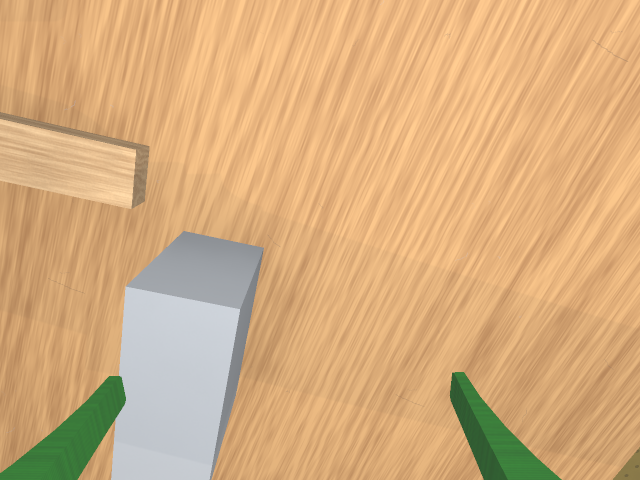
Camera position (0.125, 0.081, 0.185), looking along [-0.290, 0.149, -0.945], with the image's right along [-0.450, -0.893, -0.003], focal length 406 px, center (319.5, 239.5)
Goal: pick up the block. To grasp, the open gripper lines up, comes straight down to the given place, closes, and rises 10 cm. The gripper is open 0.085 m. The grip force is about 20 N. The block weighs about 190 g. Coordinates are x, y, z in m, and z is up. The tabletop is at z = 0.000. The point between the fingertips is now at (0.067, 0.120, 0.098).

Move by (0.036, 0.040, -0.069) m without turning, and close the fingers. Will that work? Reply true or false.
false
